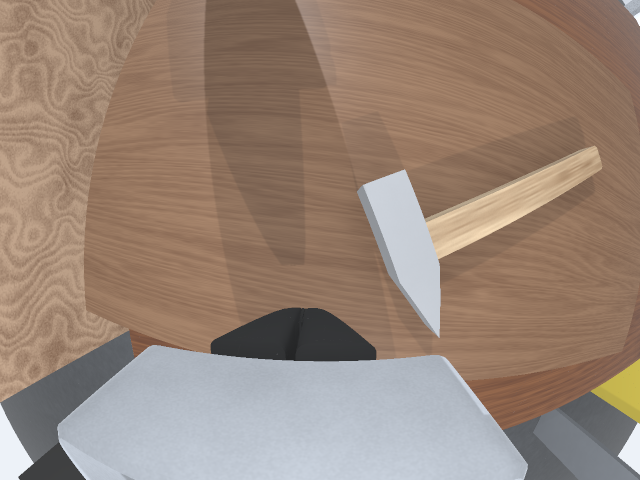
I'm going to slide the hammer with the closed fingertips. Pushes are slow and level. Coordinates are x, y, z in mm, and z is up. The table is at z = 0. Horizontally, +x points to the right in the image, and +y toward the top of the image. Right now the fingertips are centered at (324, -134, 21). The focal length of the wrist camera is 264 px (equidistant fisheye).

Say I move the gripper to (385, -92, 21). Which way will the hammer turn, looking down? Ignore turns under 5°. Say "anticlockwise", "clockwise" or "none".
none

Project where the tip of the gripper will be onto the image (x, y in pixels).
(414, 243)

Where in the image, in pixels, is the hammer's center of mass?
(425, 236)
